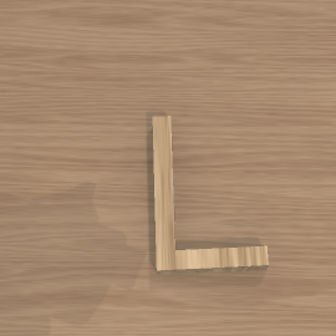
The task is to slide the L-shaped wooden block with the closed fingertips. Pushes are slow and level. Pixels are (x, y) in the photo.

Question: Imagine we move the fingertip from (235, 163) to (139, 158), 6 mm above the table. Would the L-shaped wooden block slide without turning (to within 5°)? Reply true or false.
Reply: false
